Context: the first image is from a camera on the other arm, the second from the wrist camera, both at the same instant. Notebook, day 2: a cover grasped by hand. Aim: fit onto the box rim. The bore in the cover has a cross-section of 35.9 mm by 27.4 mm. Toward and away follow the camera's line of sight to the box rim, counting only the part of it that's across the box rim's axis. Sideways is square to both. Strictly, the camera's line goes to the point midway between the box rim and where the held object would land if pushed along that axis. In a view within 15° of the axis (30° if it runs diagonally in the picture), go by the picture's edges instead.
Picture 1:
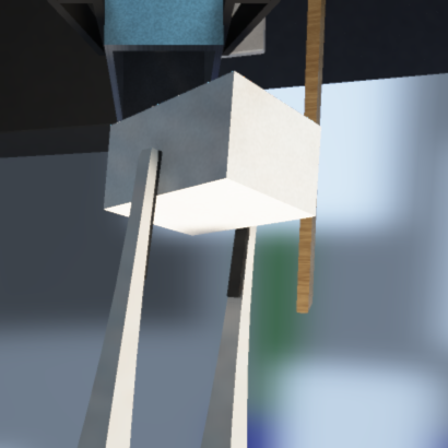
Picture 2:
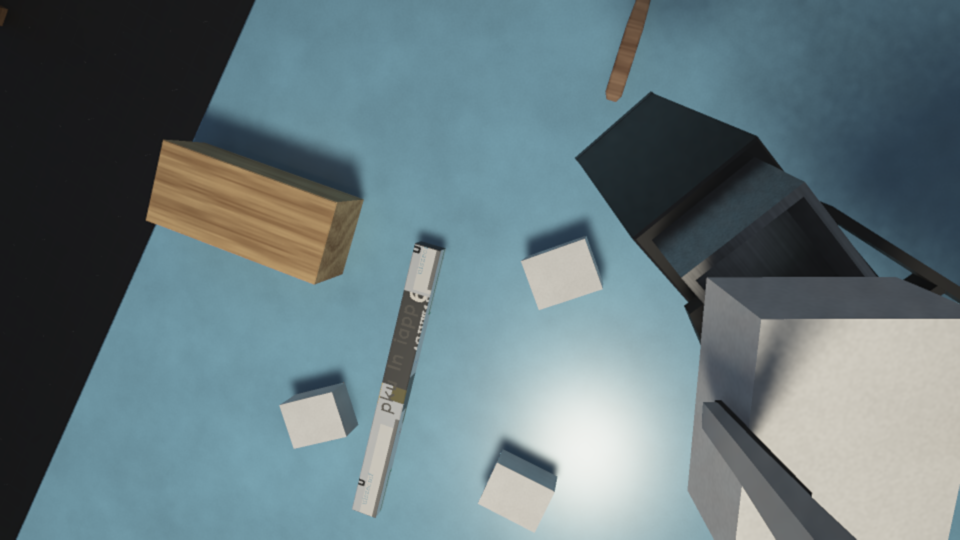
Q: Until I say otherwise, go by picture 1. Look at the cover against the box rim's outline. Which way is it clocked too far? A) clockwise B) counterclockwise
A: A
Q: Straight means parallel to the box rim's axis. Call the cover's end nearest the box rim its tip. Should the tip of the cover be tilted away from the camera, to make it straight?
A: Yes
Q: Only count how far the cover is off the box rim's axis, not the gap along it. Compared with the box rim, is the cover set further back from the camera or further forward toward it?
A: Further forward
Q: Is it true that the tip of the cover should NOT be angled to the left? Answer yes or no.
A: no
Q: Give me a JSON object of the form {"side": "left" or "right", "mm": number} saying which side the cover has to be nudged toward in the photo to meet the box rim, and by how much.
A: {"side": "left", "mm": 11.8}
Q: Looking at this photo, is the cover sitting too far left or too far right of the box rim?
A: It's sitting too far right.
